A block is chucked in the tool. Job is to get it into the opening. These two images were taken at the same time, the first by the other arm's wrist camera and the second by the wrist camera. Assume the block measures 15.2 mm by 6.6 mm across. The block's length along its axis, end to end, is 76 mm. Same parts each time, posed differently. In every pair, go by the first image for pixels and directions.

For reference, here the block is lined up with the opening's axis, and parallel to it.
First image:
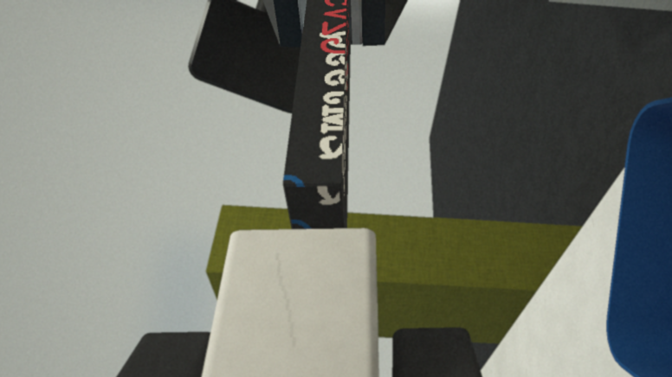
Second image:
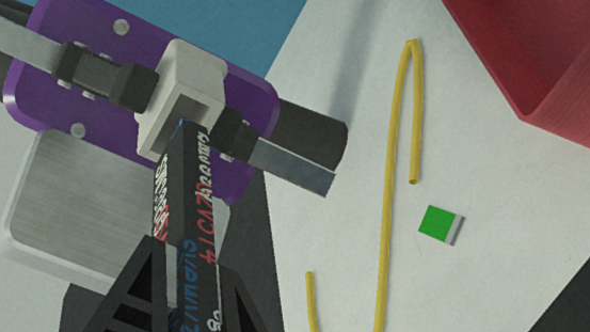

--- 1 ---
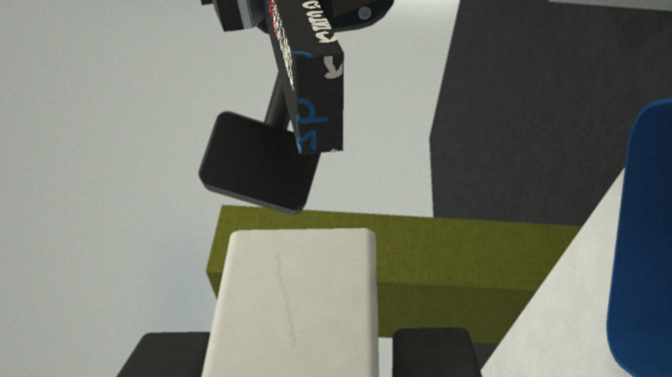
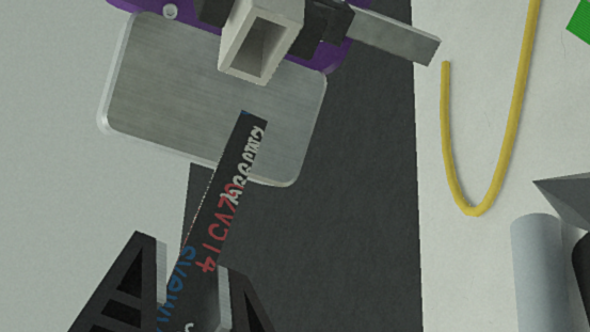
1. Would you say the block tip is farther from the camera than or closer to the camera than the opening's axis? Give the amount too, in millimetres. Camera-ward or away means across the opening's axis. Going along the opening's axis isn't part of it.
closer, 4 mm
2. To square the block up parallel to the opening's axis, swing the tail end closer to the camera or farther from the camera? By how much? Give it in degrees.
closer, 11°
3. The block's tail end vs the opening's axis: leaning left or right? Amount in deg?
left, 12°
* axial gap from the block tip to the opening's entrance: 27 mm
